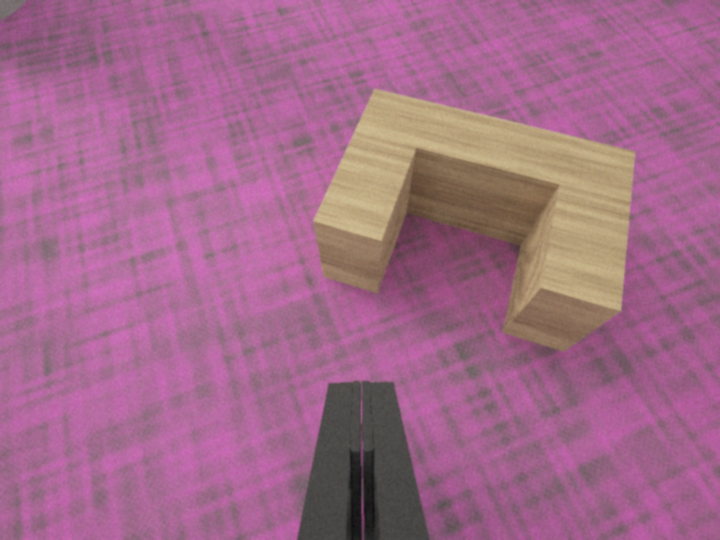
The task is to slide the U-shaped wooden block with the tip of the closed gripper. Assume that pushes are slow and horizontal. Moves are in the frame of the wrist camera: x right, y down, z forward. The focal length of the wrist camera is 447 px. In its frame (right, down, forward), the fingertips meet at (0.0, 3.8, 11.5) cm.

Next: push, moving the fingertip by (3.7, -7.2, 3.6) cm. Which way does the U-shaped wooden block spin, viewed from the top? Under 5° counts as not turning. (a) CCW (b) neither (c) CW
c

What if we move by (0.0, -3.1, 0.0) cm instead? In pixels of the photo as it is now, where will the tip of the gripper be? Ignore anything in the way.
(361, 295)

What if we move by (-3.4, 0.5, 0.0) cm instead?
(227, 435)
